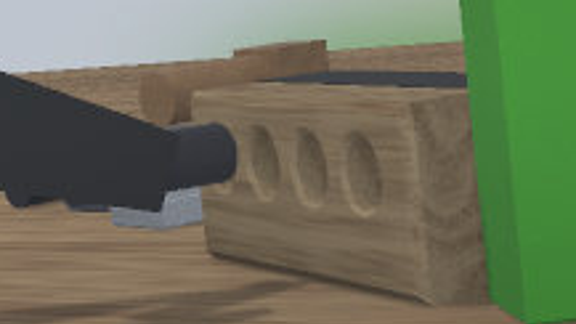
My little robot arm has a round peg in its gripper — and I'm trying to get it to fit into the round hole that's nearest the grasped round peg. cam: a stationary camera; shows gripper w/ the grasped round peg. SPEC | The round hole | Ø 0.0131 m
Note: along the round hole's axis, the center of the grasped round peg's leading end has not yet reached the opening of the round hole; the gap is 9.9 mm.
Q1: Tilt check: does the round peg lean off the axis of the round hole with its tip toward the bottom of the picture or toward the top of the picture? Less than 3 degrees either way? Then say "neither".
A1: neither
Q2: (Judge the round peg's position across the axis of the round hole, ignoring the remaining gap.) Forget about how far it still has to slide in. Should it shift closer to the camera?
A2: No
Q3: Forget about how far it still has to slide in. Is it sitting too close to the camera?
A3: Yes
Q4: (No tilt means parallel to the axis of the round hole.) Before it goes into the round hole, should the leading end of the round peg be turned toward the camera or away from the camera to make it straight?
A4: toward
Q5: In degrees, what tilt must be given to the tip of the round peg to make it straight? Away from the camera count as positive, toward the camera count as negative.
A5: -16°
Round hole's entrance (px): [261, 162]
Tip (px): [217, 152]
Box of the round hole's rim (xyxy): [246, 129, 277, 196]
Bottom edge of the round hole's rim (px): [267, 196]
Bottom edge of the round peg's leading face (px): [222, 182]
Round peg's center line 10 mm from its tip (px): [177, 159]
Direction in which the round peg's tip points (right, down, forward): [0.79, -0.11, 0.60]
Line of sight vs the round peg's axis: 50 degrees
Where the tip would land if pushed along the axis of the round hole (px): [264, 145]
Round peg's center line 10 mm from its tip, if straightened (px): [169, 160]
